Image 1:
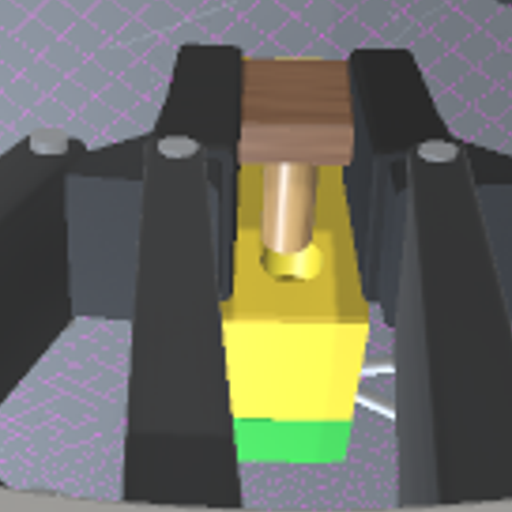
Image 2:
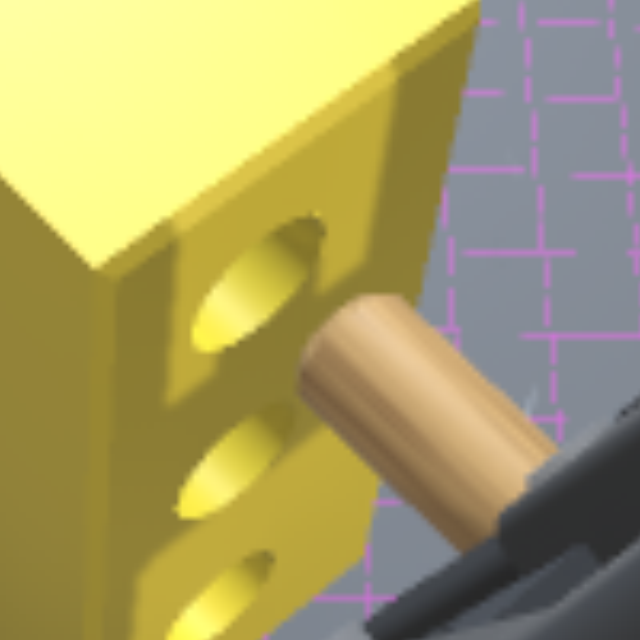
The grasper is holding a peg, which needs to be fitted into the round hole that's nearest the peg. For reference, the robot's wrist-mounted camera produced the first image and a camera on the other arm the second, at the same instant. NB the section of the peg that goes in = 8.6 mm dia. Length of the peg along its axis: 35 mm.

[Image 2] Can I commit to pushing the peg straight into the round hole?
Not yet. Move the peg 0.11 cm toward the bottom of the picture. Then guide it straight in.
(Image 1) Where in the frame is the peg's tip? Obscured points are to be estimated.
[286, 239]
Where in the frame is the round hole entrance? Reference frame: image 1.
[291, 259]
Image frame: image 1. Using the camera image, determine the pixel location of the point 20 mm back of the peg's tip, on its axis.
[292, 159]
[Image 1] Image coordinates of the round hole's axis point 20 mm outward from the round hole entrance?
[297, 183]
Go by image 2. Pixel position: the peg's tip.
[337, 334]
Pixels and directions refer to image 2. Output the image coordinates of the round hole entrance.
[259, 284]
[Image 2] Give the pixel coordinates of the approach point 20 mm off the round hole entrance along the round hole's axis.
[487, 506]
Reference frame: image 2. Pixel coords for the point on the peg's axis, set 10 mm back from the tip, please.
[451, 445]
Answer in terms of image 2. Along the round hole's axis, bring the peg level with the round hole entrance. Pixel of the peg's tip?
[273, 273]
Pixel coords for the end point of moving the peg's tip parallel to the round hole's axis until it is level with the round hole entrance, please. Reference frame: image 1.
[285, 260]
